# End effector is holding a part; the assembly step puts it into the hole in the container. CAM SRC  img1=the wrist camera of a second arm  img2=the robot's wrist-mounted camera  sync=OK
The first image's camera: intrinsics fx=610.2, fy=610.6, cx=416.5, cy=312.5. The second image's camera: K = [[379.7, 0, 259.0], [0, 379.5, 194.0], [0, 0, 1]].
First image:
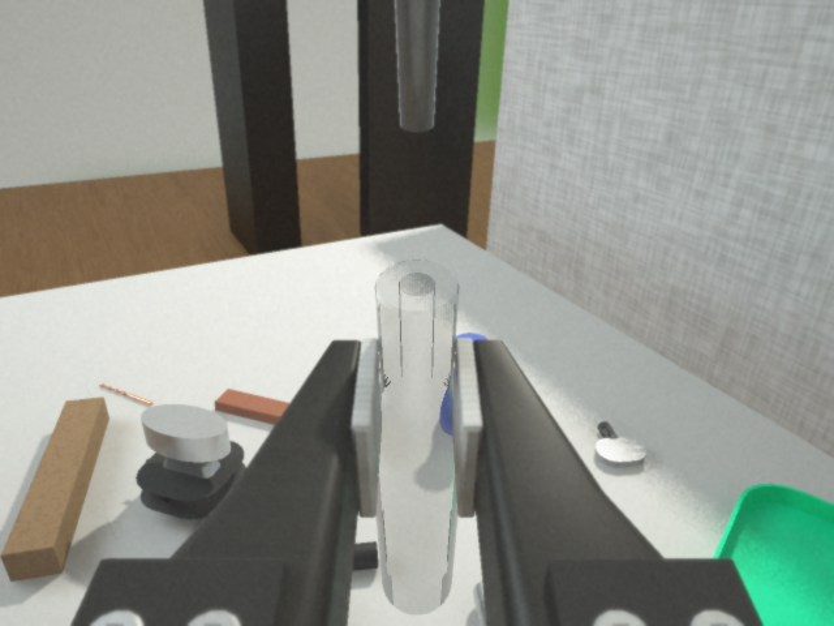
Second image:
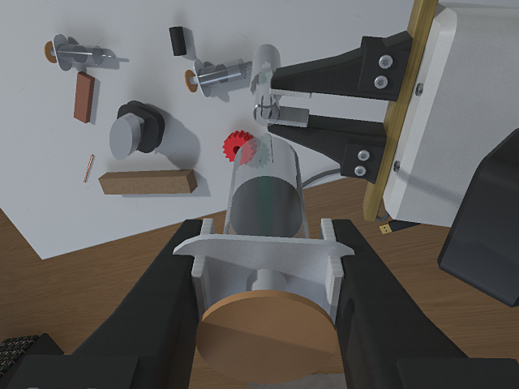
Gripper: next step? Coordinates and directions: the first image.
It's lined up and straight, so slide it straight in.
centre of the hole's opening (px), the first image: (416, 284)
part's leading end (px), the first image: (417, 124)
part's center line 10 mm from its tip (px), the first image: (417, 28)
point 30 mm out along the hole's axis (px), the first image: (416, 59)
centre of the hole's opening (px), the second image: (266, 114)
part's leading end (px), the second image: (266, 137)
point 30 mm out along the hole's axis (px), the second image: (266, 145)
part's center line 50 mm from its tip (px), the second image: (266, 218)
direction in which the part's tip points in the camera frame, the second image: [0.02, -0.55, 0.83]
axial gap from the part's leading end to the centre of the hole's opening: 23.0 mm
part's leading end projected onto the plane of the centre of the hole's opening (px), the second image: (266, 114)
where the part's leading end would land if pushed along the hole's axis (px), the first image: (417, 284)
